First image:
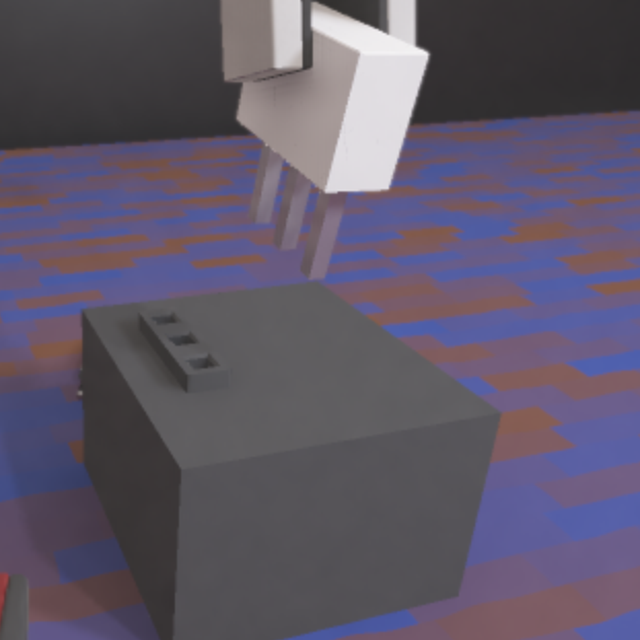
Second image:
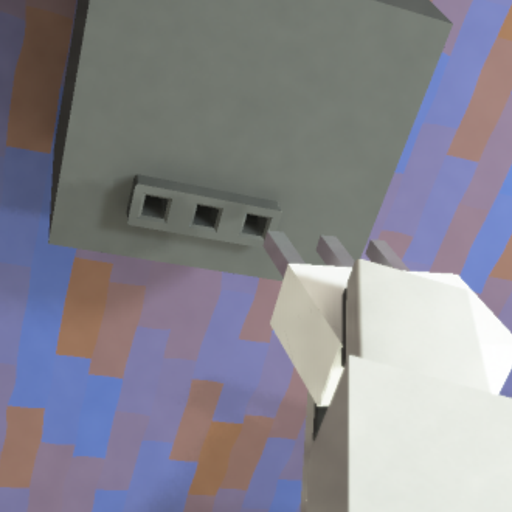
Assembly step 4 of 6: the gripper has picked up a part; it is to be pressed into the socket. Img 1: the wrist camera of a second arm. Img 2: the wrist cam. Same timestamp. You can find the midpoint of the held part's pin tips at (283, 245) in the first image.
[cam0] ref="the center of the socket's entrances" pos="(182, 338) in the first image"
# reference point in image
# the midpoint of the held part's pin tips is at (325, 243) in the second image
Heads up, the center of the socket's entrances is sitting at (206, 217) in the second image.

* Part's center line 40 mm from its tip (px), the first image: (328, 53)
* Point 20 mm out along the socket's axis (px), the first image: (185, 261)
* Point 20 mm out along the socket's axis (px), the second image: (216, 263)
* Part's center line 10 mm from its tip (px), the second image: (344, 268)
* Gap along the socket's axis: 29 mm
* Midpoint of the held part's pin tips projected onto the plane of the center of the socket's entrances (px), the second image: (299, 179)
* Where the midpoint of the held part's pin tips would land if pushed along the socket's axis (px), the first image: (272, 366)
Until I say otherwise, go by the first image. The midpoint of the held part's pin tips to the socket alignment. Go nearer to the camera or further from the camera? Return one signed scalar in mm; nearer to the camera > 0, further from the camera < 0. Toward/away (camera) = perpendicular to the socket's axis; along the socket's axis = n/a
-11
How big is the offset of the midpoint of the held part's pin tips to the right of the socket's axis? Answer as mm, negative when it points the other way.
21
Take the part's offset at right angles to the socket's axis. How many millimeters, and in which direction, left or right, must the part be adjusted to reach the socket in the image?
21 mm, left
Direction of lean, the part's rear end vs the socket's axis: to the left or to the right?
Right
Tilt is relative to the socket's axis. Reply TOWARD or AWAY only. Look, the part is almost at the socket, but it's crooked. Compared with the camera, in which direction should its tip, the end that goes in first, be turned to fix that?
TOWARD
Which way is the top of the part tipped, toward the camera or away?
toward
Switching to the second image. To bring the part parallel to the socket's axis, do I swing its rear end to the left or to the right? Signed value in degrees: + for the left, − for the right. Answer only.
9.3
